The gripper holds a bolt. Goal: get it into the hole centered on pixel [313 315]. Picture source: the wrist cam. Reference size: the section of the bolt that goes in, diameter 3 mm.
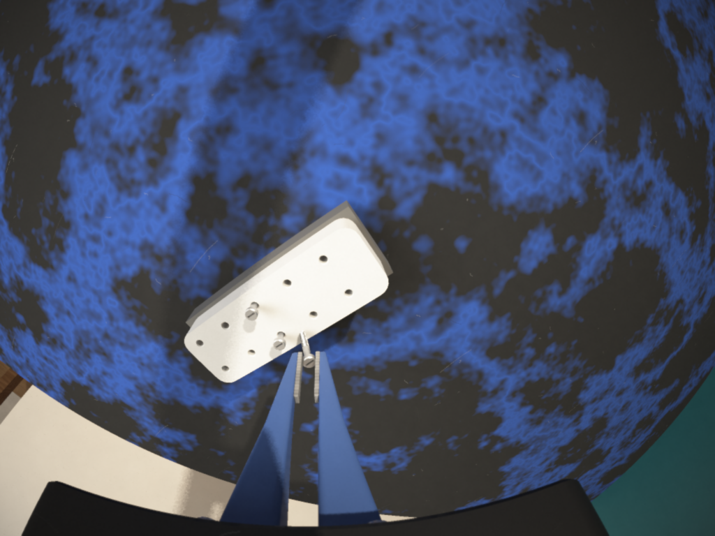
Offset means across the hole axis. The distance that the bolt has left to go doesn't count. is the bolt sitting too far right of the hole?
no

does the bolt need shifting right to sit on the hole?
yes

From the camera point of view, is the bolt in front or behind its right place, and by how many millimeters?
Behind, 9.5 mm

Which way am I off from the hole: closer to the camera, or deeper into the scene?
Deeper into the scene.

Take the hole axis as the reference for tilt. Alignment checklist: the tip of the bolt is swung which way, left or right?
left

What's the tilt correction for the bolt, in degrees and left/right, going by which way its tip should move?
11° right
